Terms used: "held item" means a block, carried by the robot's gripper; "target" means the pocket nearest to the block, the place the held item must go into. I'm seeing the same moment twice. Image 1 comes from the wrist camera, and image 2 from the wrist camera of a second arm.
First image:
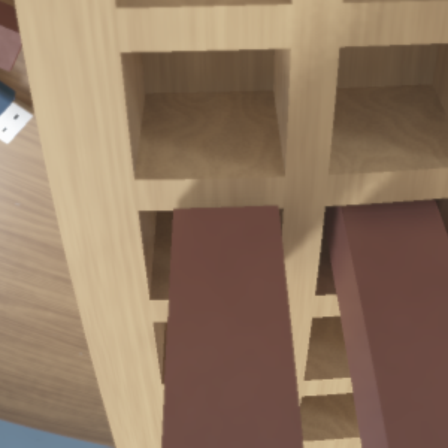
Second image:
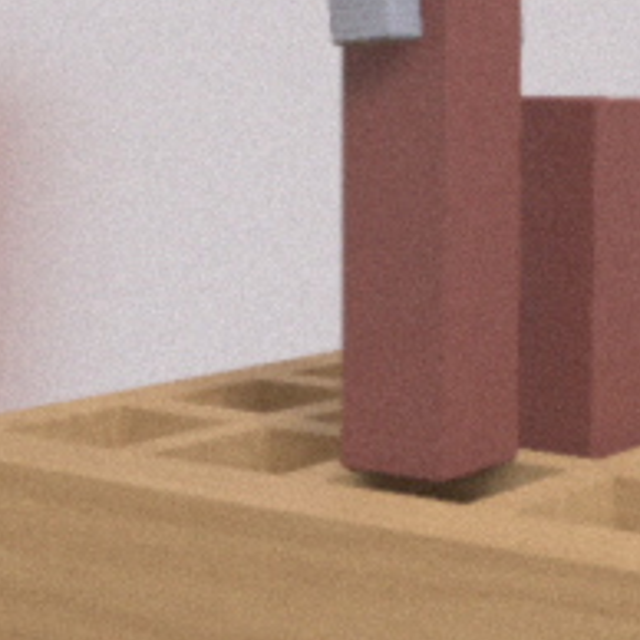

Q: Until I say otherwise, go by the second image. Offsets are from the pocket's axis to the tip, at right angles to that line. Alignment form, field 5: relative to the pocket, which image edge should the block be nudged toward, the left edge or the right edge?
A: Right edge
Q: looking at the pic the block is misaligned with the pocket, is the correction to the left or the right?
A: to the right
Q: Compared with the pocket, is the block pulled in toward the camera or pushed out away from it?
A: Pushed out
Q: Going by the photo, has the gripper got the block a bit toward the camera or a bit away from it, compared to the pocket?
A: A bit away from the camera, 5.1 mm.
